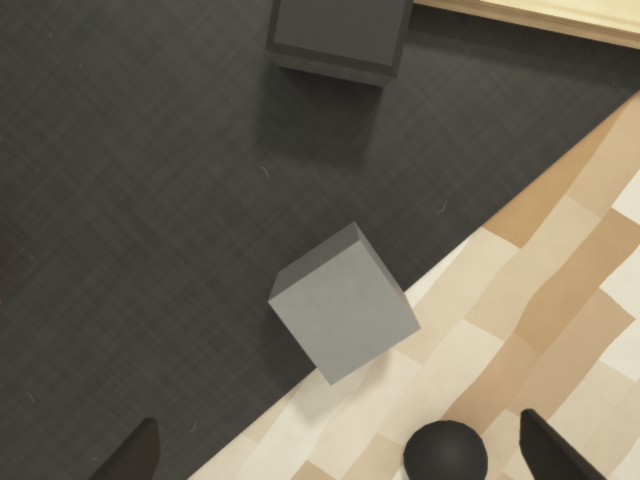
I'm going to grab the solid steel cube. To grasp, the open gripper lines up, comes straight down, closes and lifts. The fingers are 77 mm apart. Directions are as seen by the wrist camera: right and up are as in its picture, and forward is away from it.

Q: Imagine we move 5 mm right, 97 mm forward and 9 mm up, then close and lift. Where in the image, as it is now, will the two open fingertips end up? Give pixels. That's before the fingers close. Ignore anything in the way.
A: [246, 323] and [439, 318]

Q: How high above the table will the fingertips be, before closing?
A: 37 mm

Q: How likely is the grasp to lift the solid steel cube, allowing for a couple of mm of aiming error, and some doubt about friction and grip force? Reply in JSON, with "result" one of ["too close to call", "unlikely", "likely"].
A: {"result": "too close to call"}

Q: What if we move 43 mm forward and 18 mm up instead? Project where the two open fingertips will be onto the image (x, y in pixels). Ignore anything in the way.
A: [203, 321] and [464, 314]

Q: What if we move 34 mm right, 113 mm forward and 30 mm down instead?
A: [319, 407] and [498, 402]

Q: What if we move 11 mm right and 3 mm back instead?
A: [207, 442] and [580, 434]

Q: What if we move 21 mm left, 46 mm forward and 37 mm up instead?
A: [137, 256] and [391, 248]

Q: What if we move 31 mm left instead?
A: [16, 436] and [374, 428]

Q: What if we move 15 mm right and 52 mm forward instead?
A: [257, 374] and [503, 368]

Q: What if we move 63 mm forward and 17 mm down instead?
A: [216, 417] and [447, 411]
